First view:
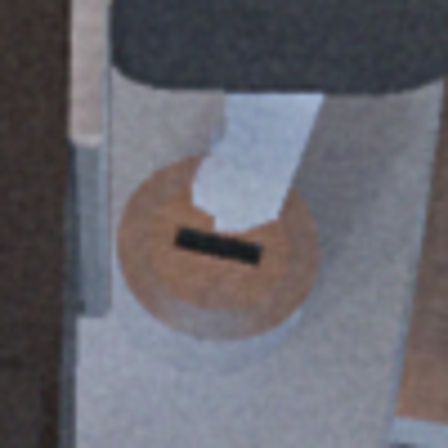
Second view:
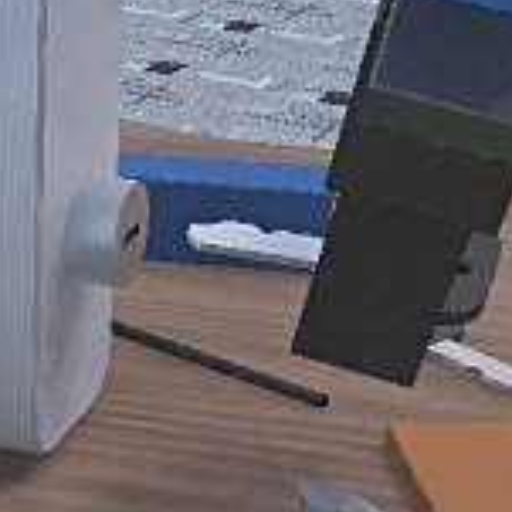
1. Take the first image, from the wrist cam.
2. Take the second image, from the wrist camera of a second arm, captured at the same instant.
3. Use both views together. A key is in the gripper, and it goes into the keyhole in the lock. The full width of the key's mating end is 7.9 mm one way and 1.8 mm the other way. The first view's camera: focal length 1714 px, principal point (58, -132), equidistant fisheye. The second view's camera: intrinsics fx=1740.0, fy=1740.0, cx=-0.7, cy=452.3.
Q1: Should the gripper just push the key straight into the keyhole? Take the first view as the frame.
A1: Not yet. Roll the key 13° clockwise, as seen from its tail end. Shift the key 0.26 cm to the far side. Then push it straight in.
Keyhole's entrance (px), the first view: (218, 246)
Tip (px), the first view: (228, 222)
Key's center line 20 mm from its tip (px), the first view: (260, 122)
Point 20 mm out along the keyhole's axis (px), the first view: (247, 157)
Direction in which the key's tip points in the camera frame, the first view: [-0.05, 0.59, 0.81]
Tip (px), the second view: (190, 232)
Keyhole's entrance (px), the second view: (130, 235)
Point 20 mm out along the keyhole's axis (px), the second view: (234, 252)
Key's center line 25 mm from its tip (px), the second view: (324, 253)
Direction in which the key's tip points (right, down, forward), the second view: [-0.92, -0.20, 0.34]
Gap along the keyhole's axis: 1.14 cm
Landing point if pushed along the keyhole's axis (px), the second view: (131, 222)
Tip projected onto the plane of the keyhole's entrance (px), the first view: (212, 269)
